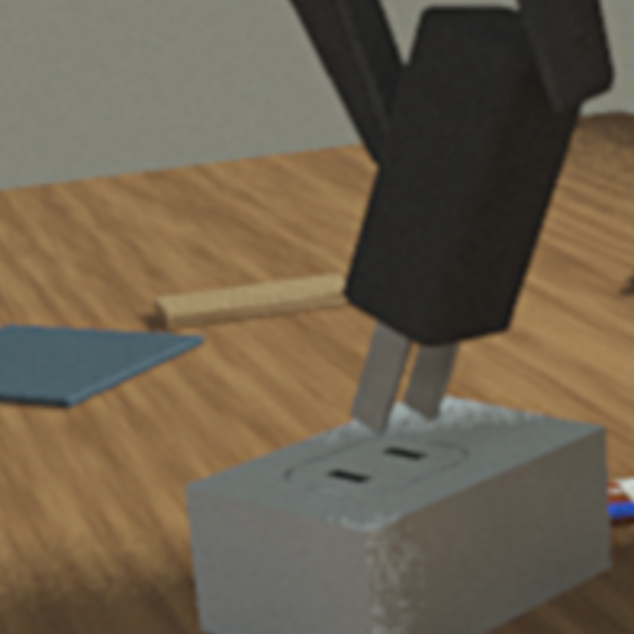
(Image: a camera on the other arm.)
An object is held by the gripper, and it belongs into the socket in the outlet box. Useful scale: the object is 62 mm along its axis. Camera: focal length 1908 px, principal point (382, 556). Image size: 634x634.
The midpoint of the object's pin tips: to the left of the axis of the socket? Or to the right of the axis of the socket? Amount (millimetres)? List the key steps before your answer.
Tip at (393, 419), socket at (376, 464)
Gap along the axis ≈ 7.5 mm
Pushed straight in, it lands at (396, 465)
Its miss has a component of 19.7 px right
Scale that way ≈ 6.47 px/mm
Offset = 19.7 / 6.47 = 3.0 mm
Answer: 3.0 mm right
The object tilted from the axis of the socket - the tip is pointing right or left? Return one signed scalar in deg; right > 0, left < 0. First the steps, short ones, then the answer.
Tip at (393, 419)
50 mm back along its center line: (489, 106)
If it were straight, that would be at (368, 85)
The difference has a component of 117.7 px right
At about 7.04 px/mm, that's 117.7 / 7.04 = 16.7 mm
Its top leans asin(16.7 / 50) = 20° that way, so its tip points left
Answer: -20
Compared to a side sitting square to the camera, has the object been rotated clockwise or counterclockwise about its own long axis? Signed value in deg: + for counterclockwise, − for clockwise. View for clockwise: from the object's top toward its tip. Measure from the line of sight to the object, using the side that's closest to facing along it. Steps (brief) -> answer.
Across its tip, its midline runs from (378, 410) to (408, 428)
Square to the camera, that would run from (373, 413) to (413, 425)
So it's rolled about 34° clockwise
Answer: -34
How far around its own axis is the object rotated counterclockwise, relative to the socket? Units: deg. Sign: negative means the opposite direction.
3
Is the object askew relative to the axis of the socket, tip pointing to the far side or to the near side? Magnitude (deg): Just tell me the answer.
8 degrees to the far side
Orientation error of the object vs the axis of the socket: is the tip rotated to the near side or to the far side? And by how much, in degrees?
8 degrees to the far side
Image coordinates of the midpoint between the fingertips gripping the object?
(492, 132)
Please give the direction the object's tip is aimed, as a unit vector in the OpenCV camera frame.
[-0.27, 0.85, 0.46]
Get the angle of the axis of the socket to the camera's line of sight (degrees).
72
